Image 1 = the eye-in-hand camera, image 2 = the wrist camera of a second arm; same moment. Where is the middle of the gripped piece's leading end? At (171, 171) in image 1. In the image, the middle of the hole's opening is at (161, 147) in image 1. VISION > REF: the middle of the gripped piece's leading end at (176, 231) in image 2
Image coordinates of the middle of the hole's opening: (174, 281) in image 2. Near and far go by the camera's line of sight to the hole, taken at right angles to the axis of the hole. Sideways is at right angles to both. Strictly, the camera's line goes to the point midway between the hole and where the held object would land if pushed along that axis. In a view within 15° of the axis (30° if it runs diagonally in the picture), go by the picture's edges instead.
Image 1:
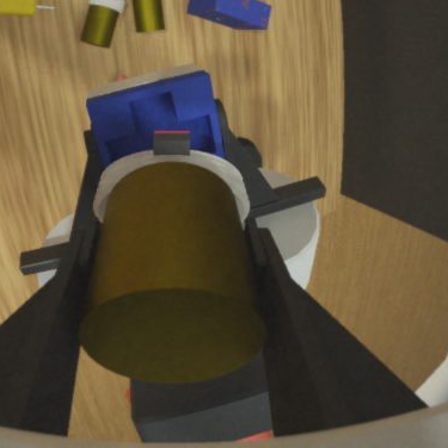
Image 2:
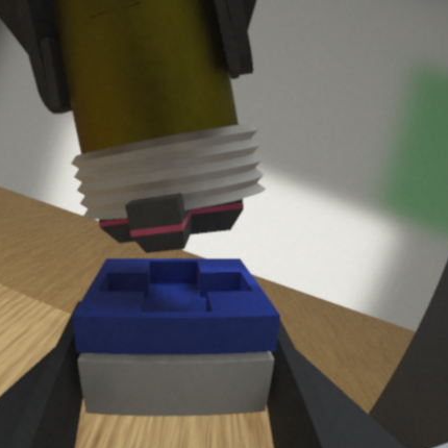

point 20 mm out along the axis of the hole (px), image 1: (173, 174)
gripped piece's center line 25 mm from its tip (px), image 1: (171, 228)
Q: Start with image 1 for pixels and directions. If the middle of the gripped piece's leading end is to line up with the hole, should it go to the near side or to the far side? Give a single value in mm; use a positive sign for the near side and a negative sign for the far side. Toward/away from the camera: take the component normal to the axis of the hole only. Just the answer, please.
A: 3.1
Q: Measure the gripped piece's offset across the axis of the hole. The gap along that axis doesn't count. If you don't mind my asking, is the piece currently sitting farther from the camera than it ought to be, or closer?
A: farther
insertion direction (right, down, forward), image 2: [0.00, 0.97, 0.25]
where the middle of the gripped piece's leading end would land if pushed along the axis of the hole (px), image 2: (175, 286)
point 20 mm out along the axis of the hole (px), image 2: (175, 189)
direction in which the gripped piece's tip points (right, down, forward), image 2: [0.18, 0.93, 0.32]
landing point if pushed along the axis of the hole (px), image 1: (164, 156)
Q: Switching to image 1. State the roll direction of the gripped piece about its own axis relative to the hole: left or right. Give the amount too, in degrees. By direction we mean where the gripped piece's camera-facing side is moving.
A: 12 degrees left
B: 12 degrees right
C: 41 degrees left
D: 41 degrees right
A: B
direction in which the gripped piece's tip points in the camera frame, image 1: [0.03, -0.48, 0.88]
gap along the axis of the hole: 11.7 mm
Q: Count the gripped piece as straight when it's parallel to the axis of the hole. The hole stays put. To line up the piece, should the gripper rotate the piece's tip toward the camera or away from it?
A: Rotate the tip 2° away from the camera.
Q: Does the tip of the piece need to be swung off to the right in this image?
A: No.
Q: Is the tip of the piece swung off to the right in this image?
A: Yes.
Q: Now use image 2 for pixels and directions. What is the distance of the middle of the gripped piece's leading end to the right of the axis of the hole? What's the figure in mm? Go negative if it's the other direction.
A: 0.2
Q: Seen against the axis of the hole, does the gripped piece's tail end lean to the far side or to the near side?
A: near side
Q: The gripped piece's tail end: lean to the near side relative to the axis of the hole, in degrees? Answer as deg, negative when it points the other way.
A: 4
